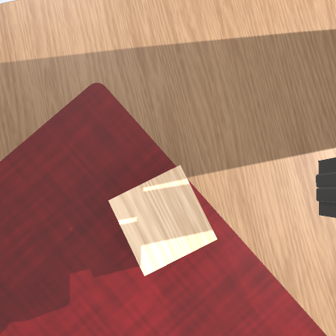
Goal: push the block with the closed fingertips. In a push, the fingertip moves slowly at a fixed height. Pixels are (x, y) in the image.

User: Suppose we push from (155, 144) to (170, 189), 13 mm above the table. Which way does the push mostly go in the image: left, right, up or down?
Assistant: down

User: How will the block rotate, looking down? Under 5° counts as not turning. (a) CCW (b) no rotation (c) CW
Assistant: c
